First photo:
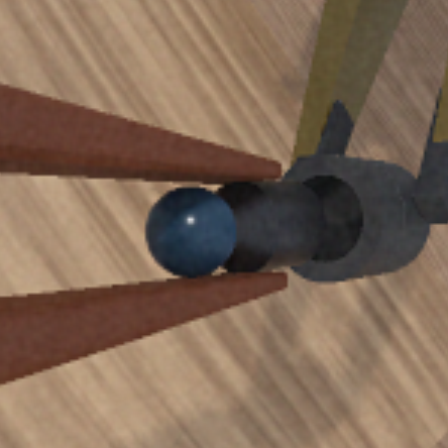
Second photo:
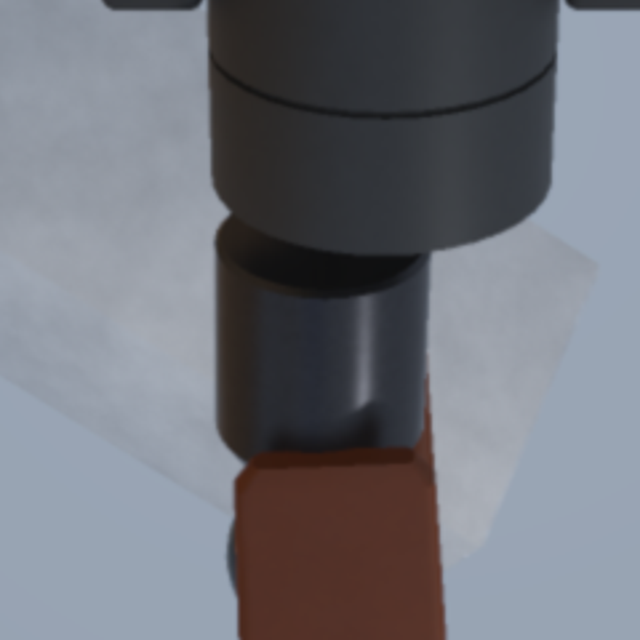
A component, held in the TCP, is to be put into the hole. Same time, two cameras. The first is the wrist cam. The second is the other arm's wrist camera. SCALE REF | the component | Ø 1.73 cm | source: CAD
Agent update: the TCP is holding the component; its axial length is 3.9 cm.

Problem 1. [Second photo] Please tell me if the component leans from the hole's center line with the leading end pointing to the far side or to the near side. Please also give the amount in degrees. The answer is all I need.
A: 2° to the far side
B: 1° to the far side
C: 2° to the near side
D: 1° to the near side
C

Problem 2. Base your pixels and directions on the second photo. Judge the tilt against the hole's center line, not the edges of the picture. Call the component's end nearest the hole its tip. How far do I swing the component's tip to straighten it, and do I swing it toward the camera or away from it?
2°, away from the camera

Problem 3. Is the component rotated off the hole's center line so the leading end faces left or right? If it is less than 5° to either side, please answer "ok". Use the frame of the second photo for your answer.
ok

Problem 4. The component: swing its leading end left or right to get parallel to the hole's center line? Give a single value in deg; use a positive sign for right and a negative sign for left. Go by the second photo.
-1

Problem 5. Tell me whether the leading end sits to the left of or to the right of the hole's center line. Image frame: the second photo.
left

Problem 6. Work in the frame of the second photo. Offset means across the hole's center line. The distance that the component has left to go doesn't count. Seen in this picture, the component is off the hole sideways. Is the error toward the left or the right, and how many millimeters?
Toward the left, 5 mm
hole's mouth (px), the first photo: [323, 218]
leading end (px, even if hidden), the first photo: [289, 223]
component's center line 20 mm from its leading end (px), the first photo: [230, 228]
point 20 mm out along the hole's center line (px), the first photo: [271, 219]
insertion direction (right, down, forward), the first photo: [0.42, 0.01, 0.91]
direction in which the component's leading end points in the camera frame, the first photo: [0.44, -0.02, 0.90]
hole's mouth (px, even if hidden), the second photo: [381, 171]
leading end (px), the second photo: [323, 235]
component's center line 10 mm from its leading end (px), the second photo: [321, 341]
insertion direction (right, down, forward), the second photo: [0.01, -0.90, -0.43]
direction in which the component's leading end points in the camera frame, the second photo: [0.03, -0.89, -0.45]
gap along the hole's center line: 6 mm
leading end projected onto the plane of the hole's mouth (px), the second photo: [323, 167]
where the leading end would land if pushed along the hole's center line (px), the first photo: [304, 223]

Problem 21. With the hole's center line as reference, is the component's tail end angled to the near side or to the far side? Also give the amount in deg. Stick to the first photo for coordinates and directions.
1° to the far side
